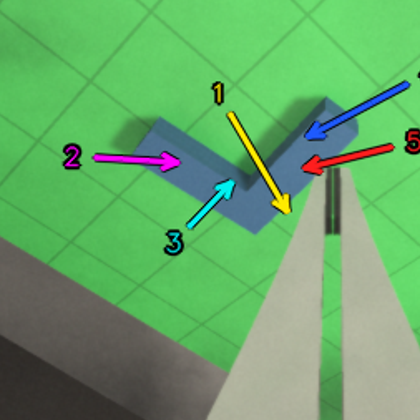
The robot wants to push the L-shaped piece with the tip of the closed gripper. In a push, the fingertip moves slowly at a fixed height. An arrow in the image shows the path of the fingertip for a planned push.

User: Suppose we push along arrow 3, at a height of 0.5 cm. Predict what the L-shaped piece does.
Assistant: It slides along with almost no turn.
